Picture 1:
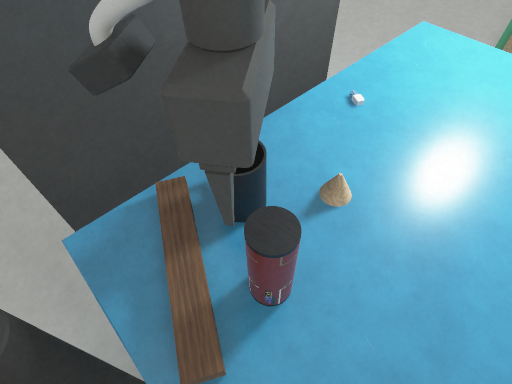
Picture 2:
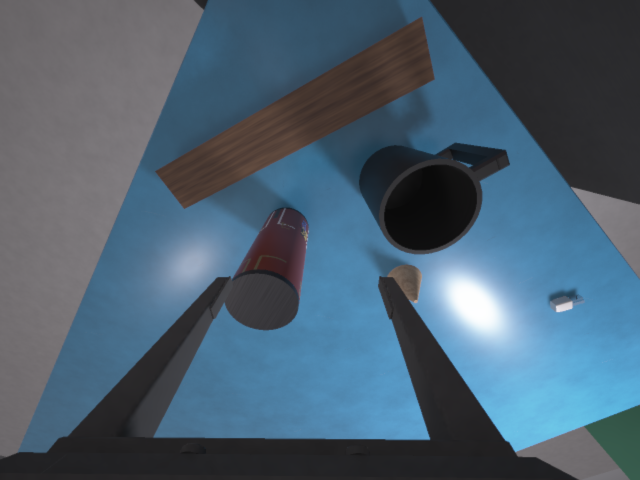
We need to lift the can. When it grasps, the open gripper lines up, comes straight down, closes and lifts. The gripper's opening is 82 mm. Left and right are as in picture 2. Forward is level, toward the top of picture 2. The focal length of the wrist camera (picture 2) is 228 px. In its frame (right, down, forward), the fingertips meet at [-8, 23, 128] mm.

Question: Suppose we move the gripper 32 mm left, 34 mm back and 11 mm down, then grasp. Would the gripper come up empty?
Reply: Yes.

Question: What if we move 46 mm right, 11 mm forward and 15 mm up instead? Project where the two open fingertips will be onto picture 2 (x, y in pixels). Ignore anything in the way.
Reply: [313, 281] and [485, 281]

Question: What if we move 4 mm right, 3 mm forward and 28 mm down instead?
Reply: [252, 251] and [375, 251]
